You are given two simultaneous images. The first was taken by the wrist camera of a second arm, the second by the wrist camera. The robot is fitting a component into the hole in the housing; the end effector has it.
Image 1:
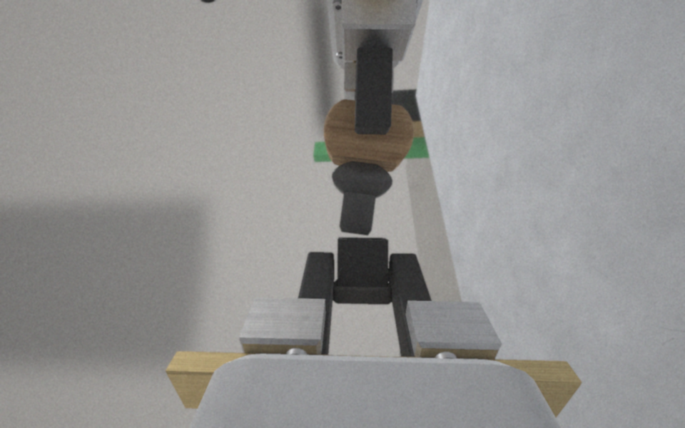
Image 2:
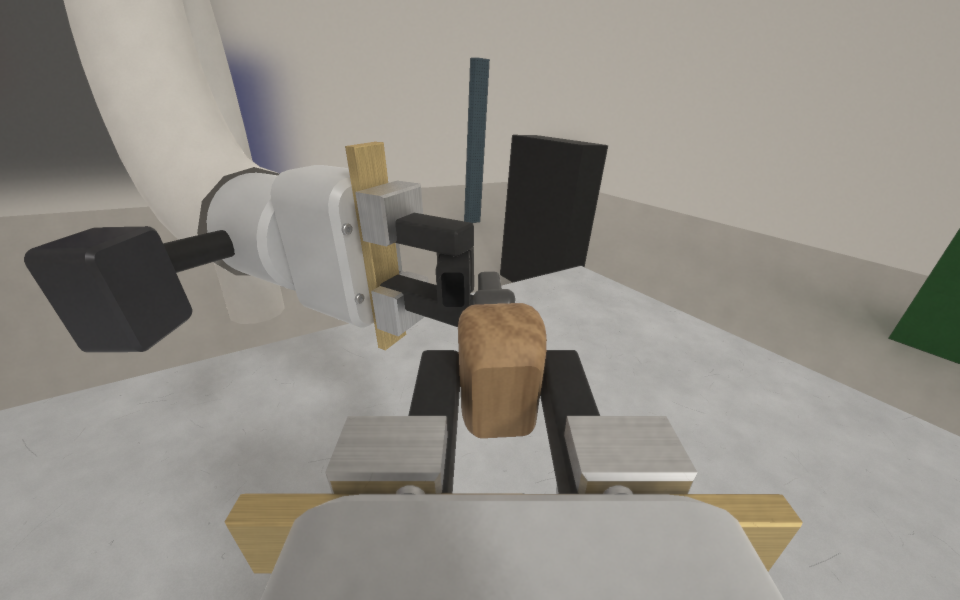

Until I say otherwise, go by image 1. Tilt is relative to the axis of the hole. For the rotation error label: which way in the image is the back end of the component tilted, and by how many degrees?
Right, 7°
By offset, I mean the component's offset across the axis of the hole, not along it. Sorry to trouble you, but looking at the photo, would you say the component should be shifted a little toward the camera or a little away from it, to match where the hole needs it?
toward
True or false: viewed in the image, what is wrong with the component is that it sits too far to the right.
False
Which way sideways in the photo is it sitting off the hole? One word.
left
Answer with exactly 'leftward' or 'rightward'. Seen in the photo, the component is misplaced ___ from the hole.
leftward
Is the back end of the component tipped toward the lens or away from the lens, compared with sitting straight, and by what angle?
Away from the lens, 4°
